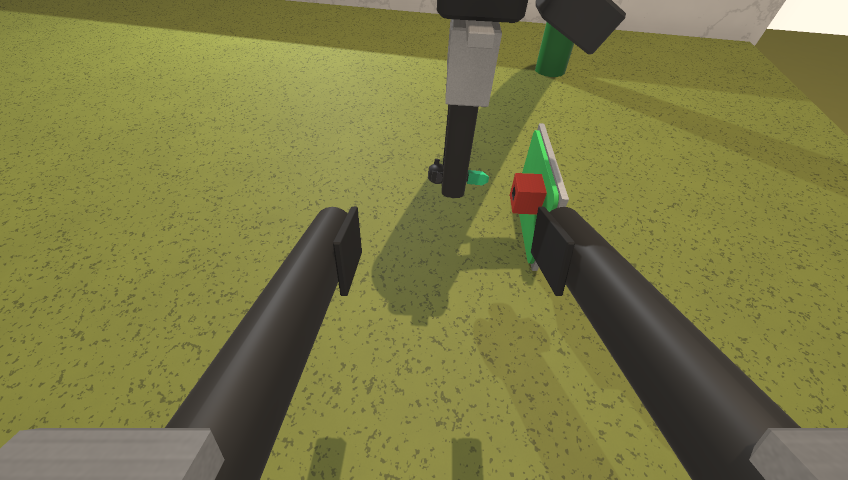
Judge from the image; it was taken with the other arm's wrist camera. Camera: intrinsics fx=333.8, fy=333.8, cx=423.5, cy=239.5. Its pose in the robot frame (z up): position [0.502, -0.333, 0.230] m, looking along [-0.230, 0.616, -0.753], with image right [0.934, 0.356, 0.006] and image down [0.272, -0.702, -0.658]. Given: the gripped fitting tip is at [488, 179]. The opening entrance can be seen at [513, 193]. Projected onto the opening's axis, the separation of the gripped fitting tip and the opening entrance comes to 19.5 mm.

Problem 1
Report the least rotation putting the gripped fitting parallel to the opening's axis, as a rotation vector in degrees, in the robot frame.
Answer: [2, -7, -3]
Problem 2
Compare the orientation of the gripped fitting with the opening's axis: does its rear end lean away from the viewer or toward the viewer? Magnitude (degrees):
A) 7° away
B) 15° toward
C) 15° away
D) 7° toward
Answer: D
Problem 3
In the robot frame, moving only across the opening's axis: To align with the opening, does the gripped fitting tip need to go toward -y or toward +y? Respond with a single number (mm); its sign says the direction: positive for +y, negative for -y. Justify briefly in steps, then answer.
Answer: Move toward the bottom of the picture ≈ 10.0 mm, along [0.19, -0.60, -0.78]
Move away from the viewer ≈ -5.9 mm, along [-0.23, 0.74, -0.63]
y: 10.0 × -0.6 + -5.9 × 0.74 = -10.4 mm
Answer: -10.4
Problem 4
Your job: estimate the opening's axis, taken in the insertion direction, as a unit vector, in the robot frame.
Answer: [0.96, 0.29, 0.00]
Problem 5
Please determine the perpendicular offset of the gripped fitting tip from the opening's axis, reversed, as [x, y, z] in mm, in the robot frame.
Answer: [3.2, -10.4, -4.0]
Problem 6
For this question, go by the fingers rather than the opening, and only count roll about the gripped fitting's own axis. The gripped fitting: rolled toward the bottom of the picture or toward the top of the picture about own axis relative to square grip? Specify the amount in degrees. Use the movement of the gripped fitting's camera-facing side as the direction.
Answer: Unclear from this view: probably between 56° up and 14° up. I'd look again from closer, or from another side.
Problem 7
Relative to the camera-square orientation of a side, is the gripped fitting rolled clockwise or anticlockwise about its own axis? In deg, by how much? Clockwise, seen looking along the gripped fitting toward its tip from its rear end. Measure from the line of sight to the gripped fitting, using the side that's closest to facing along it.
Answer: Can't tell exactly from this view: somewhere between 32° clockwise and 9° anticlockwise. A closer look or another angle would help.
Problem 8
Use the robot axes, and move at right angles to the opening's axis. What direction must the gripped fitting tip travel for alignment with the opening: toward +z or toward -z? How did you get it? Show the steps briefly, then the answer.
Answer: Move toward the bottom of the picture ≈ 10.0 mm, along [0.19, -0.60, -0.78]
Move away from the viewer ≈ -5.9 mm, along [-0.23, 0.74, -0.63]
z: 10.0 × -0.78 + -5.9 × -0.63 = -4.1 mm
Answer: -z
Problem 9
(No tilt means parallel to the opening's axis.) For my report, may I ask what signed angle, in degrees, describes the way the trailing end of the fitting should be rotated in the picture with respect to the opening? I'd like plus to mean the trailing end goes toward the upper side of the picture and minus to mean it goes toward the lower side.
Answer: -3°
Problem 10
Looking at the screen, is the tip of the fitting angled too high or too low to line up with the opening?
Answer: Too low
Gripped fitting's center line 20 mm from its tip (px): [463, 176]
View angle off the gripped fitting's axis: 75°
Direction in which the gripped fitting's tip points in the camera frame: [0.99, 0.09, 0.09]
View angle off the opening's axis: 78°
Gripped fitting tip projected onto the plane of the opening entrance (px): [513, 180]
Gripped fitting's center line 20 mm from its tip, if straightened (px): [462, 177]
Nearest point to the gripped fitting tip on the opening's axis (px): [488, 192]
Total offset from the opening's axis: 11.6 mm
